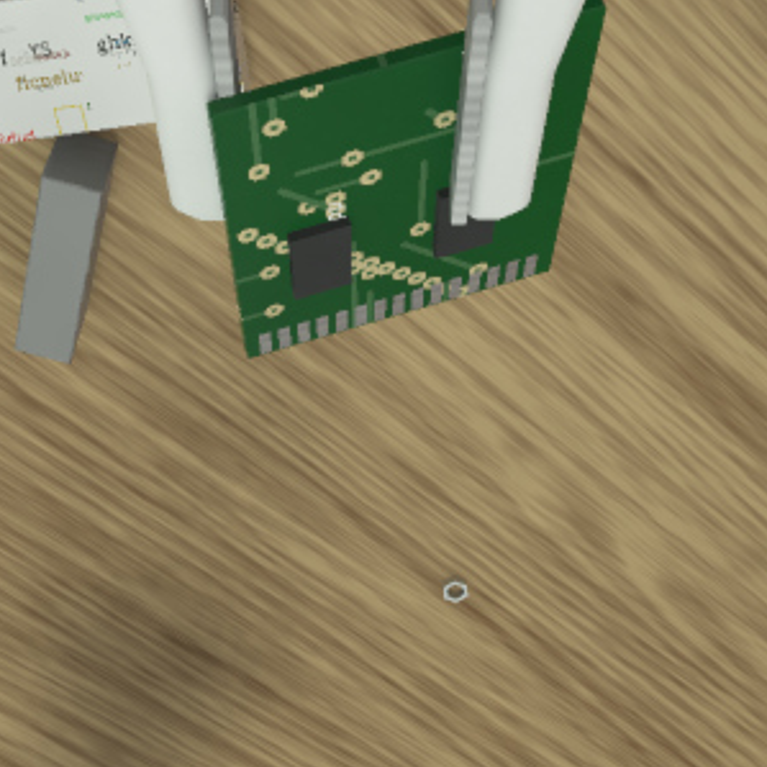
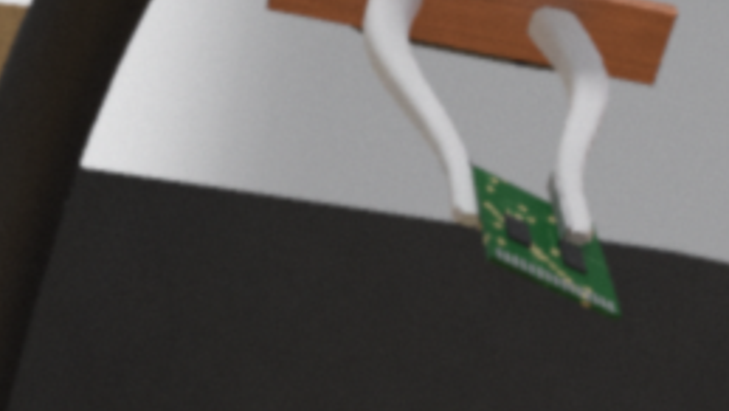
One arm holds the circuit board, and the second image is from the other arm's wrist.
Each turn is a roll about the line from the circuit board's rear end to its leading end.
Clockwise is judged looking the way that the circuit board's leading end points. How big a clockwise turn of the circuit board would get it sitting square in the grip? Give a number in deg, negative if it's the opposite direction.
18
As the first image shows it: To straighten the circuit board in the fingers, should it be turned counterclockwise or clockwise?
clockwise
